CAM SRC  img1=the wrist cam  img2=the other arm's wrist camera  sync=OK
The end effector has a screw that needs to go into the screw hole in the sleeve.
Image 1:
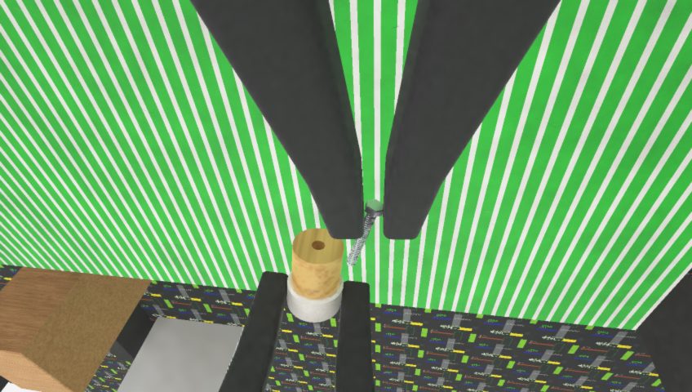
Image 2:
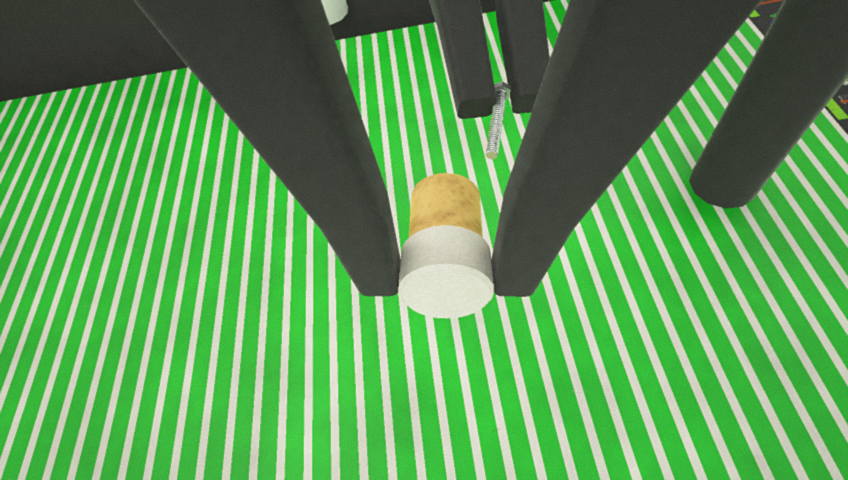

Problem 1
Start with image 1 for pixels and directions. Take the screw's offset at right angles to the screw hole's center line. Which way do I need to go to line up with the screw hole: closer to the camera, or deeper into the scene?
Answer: Deeper into the scene.
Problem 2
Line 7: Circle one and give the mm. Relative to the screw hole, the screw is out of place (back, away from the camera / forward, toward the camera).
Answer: Forward, toward the camera, 10 mm
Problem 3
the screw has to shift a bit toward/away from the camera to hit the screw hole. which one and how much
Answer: away, 10 mm
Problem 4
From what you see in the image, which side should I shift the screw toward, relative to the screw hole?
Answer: The left
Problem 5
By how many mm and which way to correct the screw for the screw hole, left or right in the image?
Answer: 11 mm left
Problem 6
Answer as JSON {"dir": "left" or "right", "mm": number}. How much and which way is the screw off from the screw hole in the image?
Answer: {"dir": "right", "mm": 11}
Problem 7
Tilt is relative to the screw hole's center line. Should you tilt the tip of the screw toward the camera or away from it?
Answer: toward
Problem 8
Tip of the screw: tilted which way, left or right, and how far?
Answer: 9° to the left
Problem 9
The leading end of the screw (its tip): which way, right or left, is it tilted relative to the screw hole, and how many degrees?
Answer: Left, 9°
